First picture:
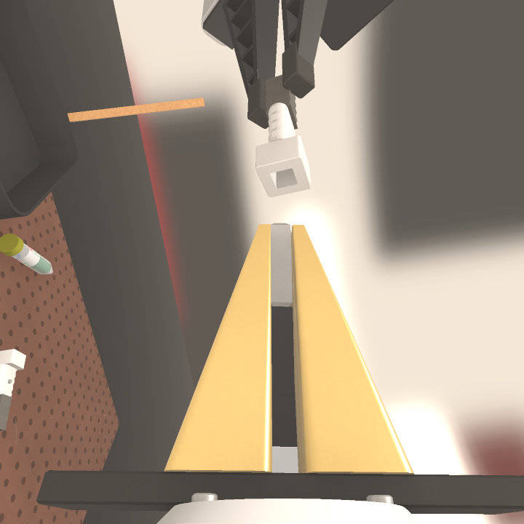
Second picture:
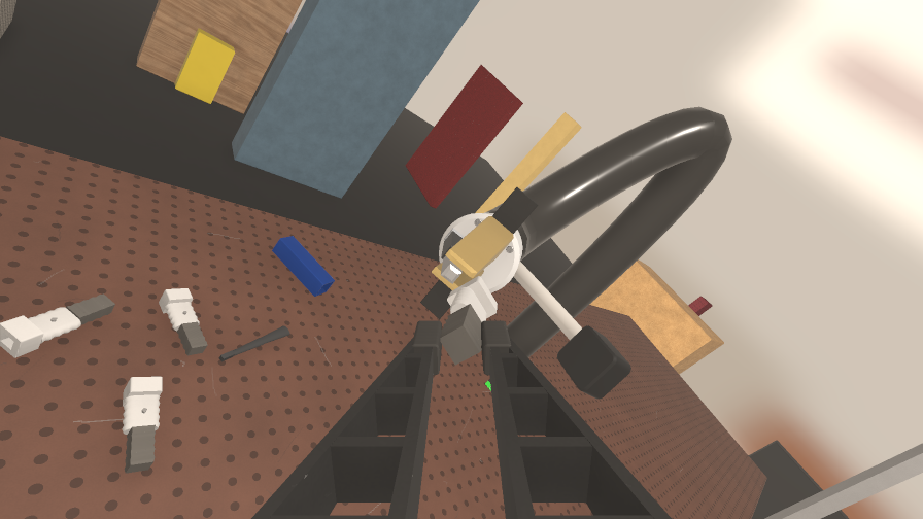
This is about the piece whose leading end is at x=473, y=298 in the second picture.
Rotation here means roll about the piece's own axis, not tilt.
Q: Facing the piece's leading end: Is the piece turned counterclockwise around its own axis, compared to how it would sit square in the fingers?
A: No
